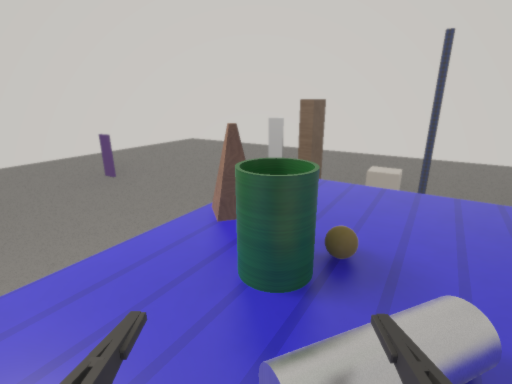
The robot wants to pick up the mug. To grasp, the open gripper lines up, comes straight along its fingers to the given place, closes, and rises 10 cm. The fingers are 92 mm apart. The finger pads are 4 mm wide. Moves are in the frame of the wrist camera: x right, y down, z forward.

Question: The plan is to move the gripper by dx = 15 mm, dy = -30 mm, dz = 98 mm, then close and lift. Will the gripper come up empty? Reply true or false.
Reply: true

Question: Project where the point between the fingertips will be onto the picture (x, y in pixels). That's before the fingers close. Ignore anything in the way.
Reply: (277, 220)

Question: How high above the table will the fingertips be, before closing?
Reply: 64 mm

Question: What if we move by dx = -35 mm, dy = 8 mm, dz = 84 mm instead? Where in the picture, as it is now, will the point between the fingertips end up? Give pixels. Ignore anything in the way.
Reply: (207, 276)

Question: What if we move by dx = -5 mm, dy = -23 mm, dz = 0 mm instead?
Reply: (245, 260)
